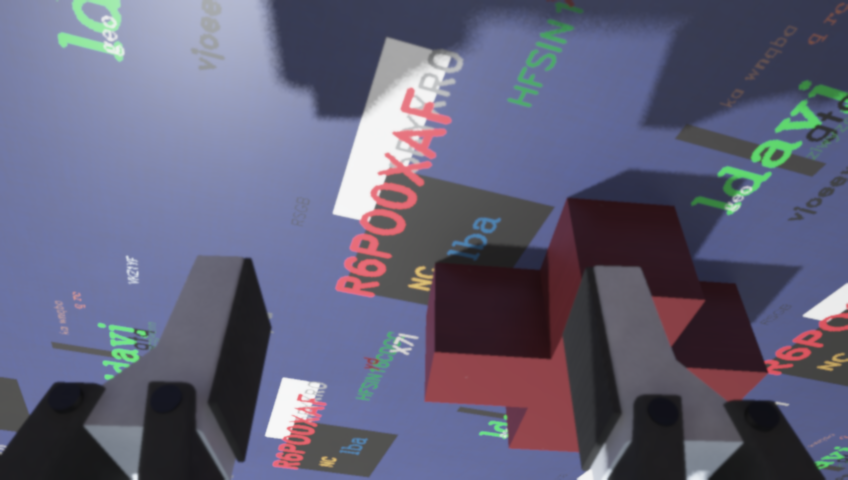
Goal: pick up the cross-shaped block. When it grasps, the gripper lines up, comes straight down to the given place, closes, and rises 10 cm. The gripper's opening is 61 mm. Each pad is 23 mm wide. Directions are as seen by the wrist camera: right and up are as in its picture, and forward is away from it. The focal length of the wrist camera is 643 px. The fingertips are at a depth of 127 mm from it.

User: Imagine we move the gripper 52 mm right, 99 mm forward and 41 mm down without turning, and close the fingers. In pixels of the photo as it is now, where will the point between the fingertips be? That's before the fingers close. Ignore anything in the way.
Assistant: (567, 390)

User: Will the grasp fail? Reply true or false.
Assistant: false
